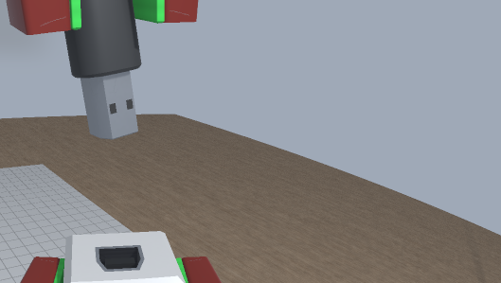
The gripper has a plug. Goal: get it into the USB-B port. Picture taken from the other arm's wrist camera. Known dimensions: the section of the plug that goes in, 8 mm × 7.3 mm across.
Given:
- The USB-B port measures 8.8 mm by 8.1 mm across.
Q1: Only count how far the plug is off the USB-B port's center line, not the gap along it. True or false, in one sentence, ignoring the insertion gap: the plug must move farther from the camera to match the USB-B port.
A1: False, it must not move farther from the camera.
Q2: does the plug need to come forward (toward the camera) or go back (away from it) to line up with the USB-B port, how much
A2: forward, 2.9 mm
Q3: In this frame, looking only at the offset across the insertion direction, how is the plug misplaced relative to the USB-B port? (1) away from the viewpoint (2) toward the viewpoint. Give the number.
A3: 1
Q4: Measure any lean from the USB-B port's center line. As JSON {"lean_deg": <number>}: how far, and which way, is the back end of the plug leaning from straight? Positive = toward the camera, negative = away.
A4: {"lean_deg": 2}
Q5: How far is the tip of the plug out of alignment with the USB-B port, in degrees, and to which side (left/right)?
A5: 9 degrees, right
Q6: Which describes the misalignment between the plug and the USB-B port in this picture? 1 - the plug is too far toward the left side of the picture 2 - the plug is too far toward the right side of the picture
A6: 1
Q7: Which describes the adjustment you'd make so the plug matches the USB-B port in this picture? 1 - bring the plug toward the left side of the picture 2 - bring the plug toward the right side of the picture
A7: 2
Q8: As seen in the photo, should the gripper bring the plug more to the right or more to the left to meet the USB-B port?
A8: It should bring it more to the right.
